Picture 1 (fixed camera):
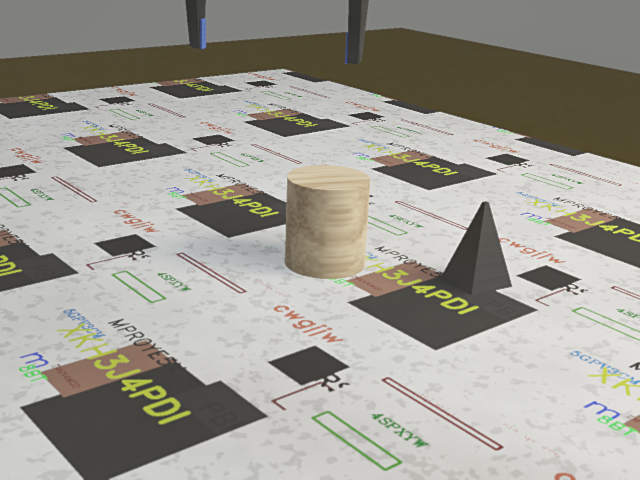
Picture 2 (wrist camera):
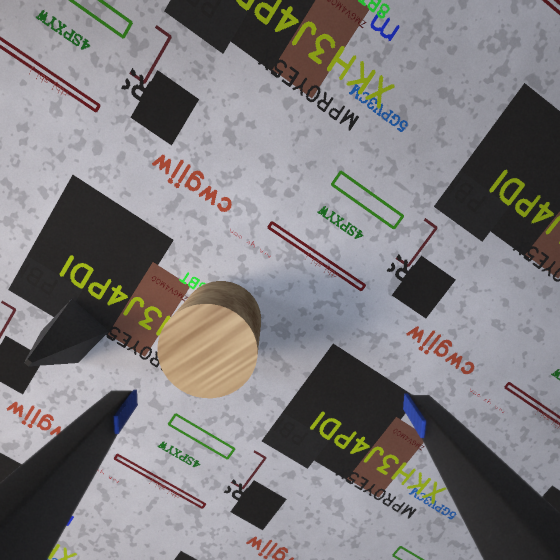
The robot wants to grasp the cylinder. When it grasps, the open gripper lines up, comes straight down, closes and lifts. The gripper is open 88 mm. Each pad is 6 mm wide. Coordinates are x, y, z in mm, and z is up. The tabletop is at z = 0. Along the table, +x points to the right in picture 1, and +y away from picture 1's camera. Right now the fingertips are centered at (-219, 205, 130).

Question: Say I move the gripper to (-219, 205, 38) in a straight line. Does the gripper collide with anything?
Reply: Yes.
